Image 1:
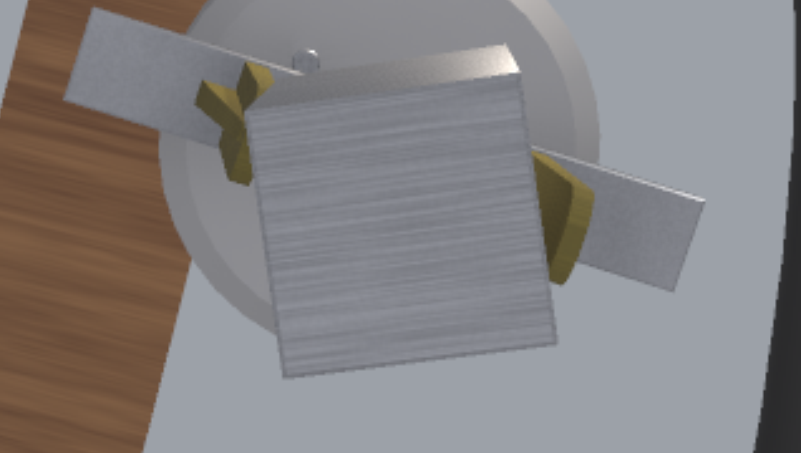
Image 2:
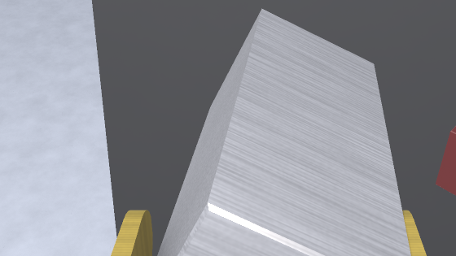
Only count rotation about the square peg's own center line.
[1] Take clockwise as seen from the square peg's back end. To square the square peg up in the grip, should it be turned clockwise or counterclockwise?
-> counterclockwise

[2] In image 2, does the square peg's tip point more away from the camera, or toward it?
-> away
